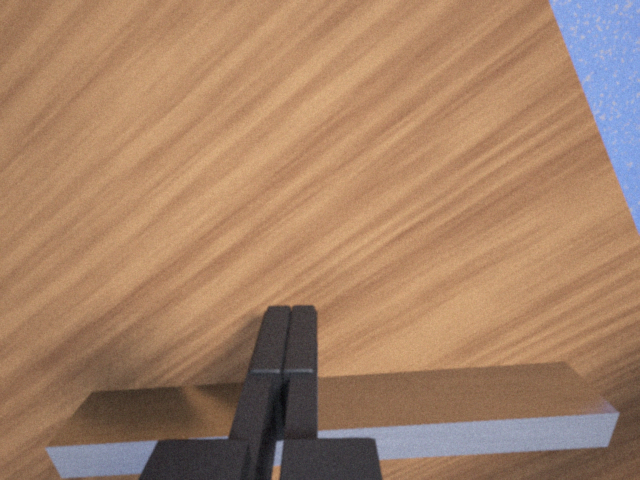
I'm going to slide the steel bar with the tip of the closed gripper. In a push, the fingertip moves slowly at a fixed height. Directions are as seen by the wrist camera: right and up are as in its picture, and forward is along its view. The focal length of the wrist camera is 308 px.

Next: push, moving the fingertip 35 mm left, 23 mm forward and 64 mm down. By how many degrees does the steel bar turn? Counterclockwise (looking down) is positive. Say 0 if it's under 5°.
20

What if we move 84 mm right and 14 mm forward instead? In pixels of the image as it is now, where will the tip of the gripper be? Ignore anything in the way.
[497, 324]

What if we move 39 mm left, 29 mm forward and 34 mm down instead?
[214, 388]

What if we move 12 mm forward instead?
[295, 325]
